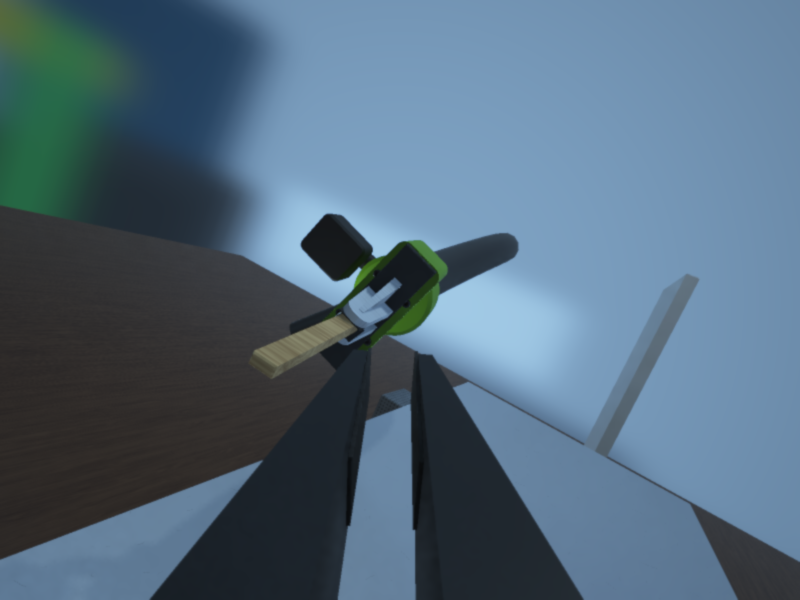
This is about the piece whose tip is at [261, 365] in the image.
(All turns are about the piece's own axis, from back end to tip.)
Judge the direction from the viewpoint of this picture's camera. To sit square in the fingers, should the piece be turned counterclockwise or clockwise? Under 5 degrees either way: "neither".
Clockwise
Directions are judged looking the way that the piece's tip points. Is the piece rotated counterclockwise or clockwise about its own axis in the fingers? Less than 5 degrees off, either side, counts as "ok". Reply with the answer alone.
Clockwise
